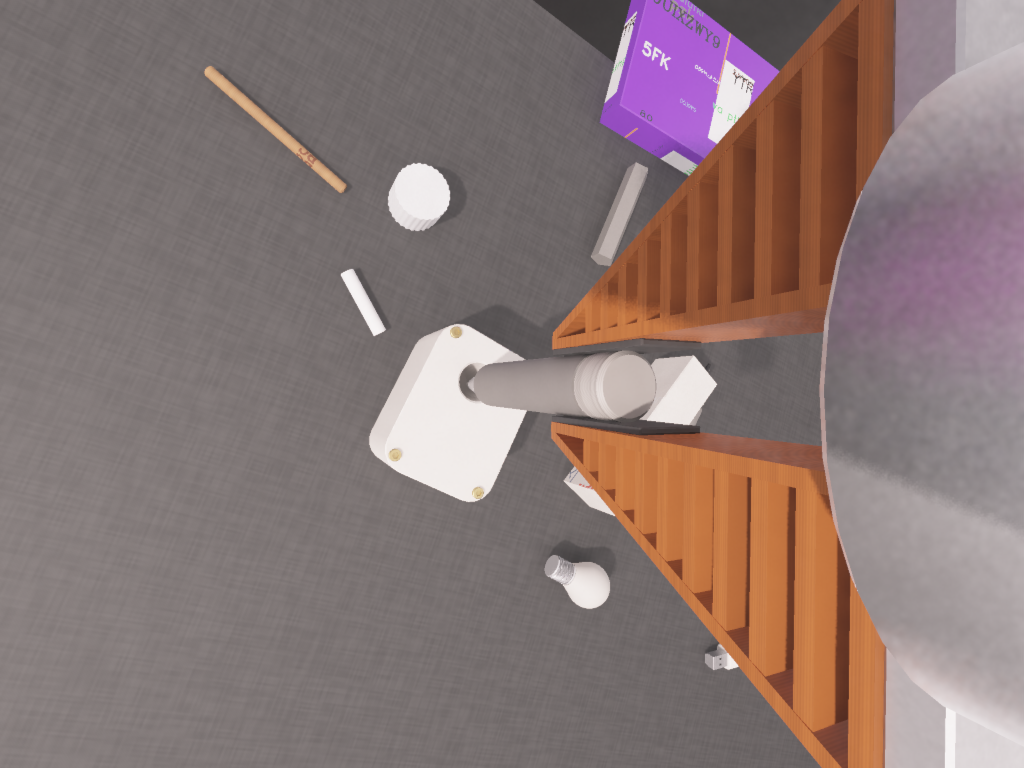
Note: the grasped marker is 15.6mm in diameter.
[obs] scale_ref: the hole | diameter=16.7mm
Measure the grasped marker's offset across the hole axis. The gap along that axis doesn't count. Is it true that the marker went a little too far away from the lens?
No
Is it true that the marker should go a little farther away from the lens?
Yes
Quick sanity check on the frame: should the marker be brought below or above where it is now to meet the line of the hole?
Above
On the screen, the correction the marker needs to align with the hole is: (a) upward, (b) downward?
(a) upward
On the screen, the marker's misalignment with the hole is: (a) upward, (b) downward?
(b) downward
